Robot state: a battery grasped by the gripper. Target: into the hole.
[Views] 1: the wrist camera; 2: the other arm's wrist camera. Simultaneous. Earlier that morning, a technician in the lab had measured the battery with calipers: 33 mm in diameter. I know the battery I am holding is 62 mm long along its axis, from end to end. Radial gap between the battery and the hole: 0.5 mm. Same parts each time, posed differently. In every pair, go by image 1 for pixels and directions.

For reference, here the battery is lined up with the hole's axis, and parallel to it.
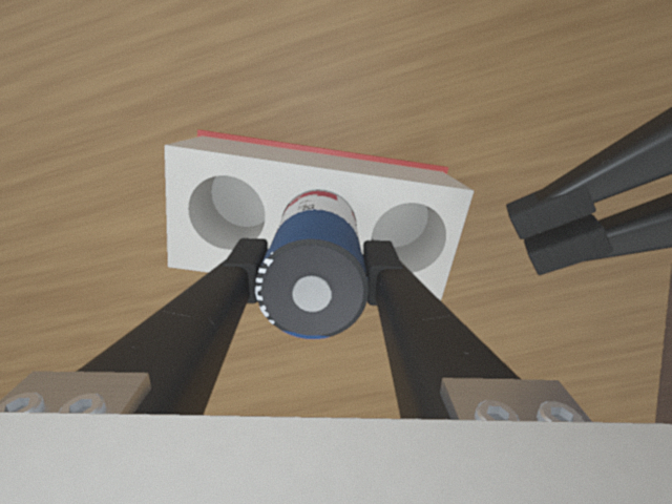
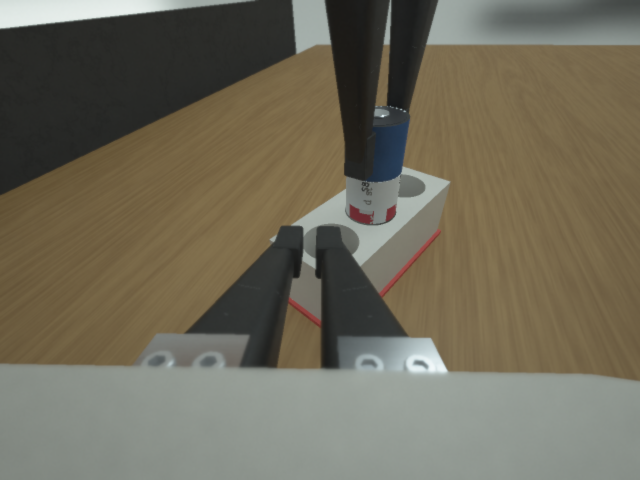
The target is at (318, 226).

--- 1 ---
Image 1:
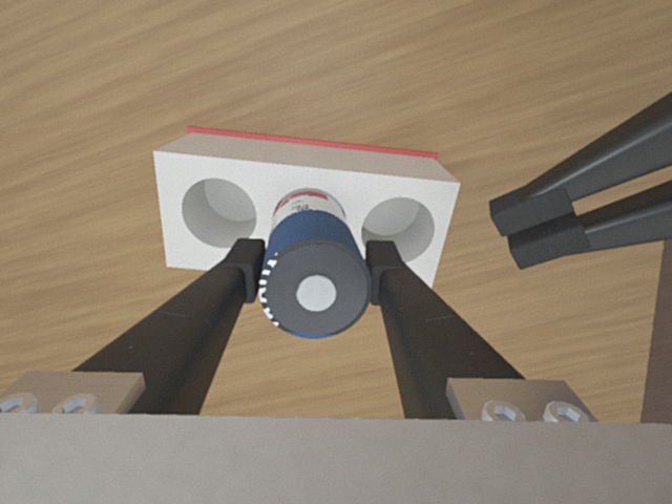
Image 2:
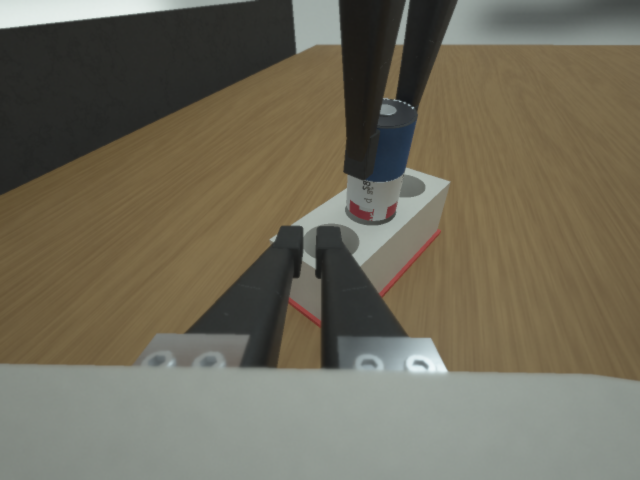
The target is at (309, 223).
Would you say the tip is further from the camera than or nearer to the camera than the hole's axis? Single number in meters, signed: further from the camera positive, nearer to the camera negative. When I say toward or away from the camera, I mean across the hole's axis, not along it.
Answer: 0.000
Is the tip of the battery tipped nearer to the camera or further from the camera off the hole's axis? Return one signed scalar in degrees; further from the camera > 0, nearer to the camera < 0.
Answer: +6
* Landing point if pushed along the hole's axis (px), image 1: (309, 223)
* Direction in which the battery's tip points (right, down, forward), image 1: [-0.09, -0.38, 0.92]

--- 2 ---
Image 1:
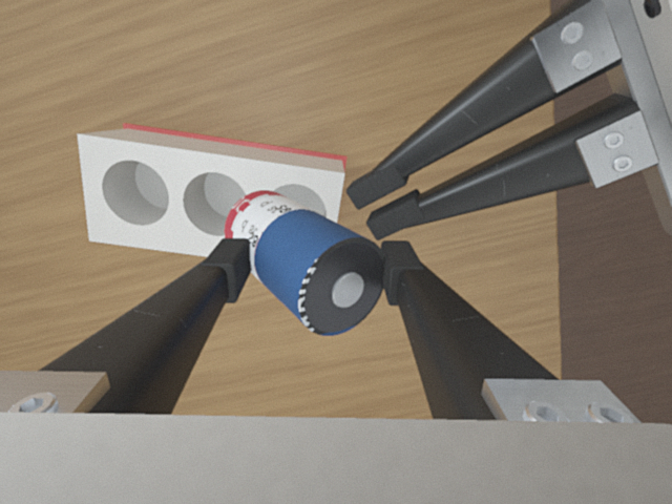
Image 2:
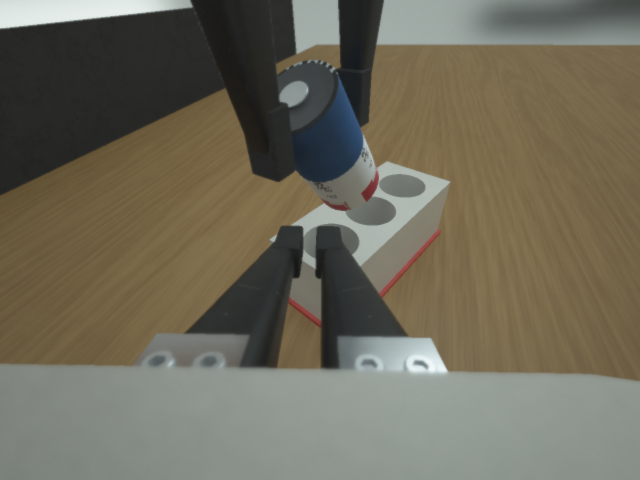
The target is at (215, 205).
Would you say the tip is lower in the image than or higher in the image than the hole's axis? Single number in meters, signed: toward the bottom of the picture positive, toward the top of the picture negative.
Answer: +0.001
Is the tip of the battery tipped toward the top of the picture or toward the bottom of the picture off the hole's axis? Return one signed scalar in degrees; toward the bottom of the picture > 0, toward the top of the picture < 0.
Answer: -3
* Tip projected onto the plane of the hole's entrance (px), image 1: (273, 206)
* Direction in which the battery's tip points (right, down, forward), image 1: [-0.56, -0.36, 0.75]

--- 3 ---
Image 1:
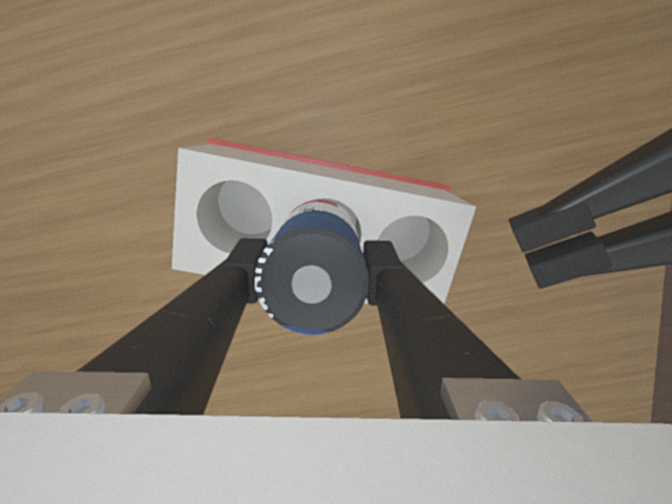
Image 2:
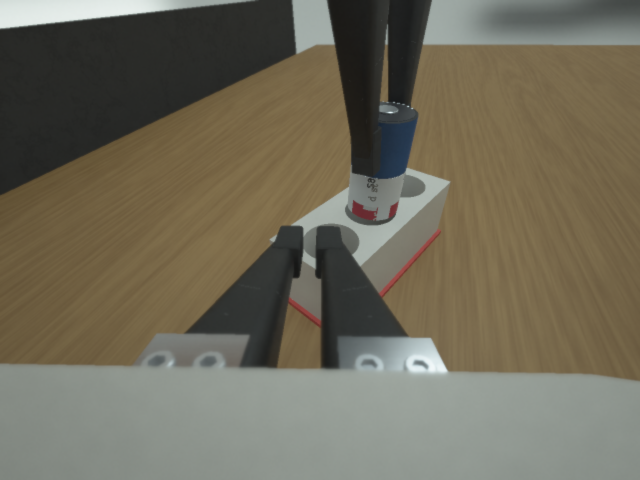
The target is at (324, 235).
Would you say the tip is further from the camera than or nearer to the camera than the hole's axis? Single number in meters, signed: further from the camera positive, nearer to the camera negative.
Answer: 0.000
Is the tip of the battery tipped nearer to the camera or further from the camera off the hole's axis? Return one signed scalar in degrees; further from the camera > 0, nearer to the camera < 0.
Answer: +3
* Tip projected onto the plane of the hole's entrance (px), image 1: (319, 234)
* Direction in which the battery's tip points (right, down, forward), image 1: [0.01, -0.28, 0.96]

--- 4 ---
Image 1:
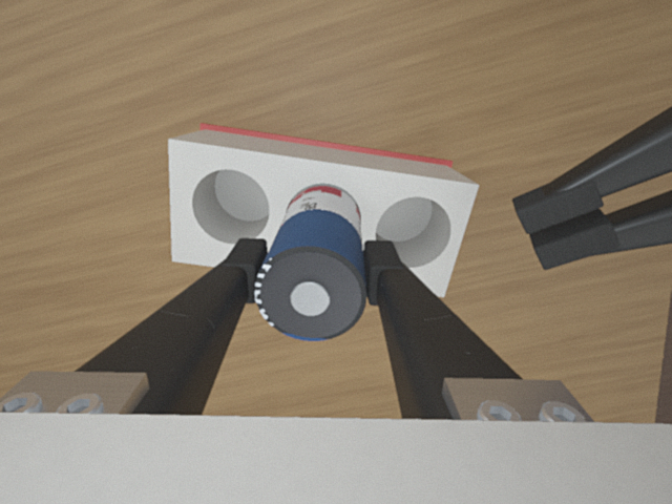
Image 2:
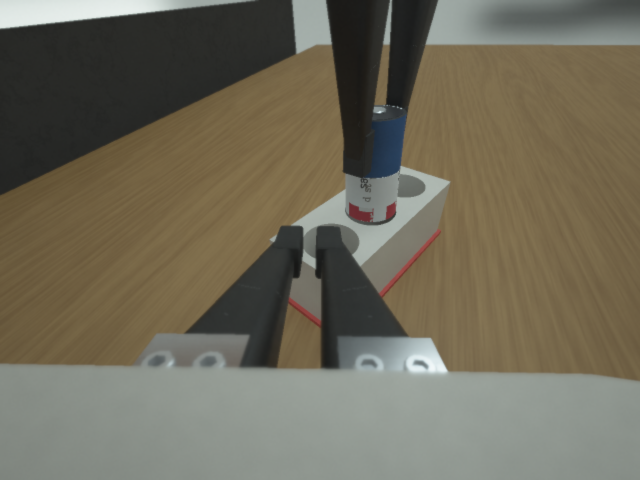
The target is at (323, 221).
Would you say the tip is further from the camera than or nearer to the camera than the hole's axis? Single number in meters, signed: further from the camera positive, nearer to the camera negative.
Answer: 0.000
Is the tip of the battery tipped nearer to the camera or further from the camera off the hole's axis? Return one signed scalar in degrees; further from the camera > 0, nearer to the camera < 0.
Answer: -3
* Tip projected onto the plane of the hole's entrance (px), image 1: (323, 221)
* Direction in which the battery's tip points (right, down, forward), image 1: [0.05, -0.45, 0.89]

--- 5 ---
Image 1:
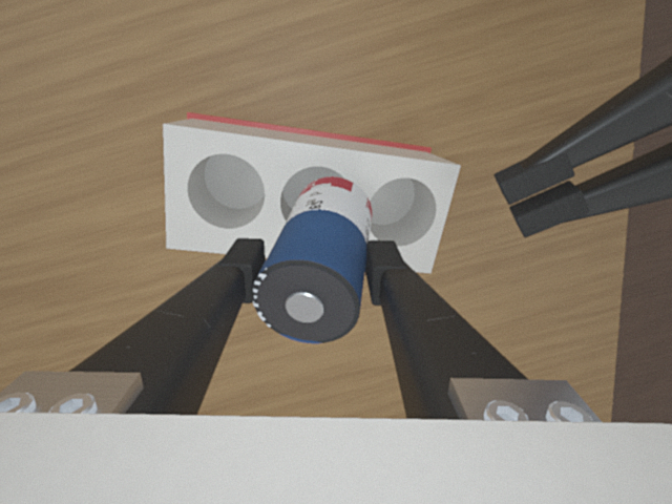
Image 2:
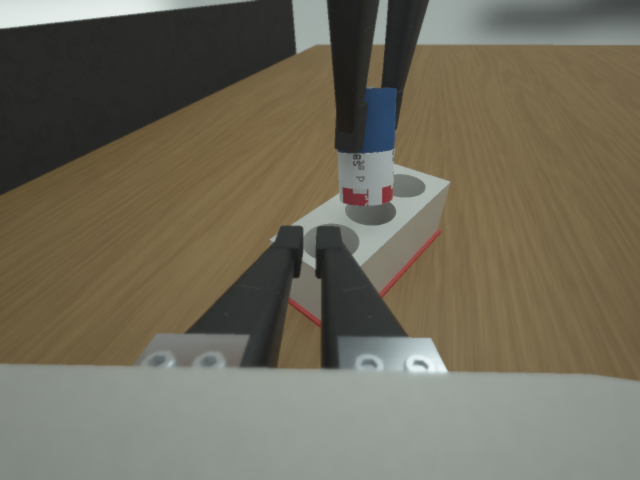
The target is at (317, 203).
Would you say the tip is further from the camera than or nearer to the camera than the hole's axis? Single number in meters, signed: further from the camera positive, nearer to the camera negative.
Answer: +0.003
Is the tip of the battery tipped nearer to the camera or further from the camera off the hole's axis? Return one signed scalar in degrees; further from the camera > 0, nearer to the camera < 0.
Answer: -7
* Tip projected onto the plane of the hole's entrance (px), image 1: (331, 204)
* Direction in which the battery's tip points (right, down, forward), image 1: [0.16, -0.56, 0.82]
